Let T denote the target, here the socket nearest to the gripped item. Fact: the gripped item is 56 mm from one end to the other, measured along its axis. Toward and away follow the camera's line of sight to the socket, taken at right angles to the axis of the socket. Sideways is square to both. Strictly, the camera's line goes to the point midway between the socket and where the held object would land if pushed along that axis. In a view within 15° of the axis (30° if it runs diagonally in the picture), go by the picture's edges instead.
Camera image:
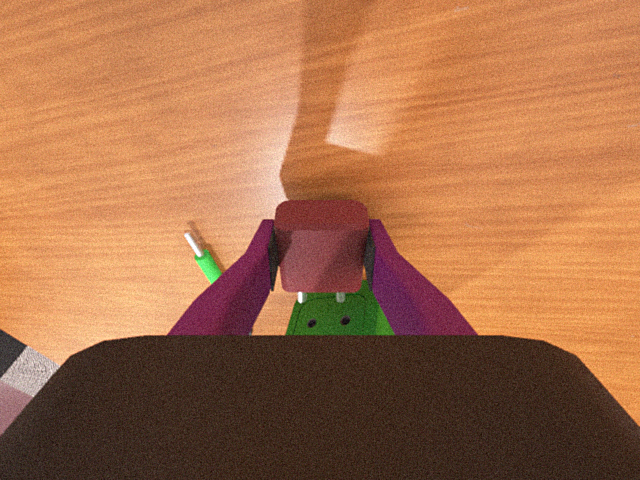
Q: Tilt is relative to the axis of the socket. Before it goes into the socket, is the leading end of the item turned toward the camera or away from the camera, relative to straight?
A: away

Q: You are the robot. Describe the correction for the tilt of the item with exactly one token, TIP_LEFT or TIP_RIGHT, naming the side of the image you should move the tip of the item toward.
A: TIP_RIGHT

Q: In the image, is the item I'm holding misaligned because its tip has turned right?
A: No

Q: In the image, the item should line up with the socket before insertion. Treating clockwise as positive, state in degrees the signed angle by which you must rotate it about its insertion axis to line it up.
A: +12.2°

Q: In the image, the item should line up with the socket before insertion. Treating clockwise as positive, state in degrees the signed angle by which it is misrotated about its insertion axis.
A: -12.2°

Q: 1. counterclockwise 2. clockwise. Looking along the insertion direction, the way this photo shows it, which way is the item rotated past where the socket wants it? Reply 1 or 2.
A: 1

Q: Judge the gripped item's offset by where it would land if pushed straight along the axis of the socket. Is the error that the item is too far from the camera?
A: Yes

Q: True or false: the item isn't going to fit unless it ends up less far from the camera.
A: True

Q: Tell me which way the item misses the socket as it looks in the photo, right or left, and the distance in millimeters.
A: Right, 4.1 millimeters
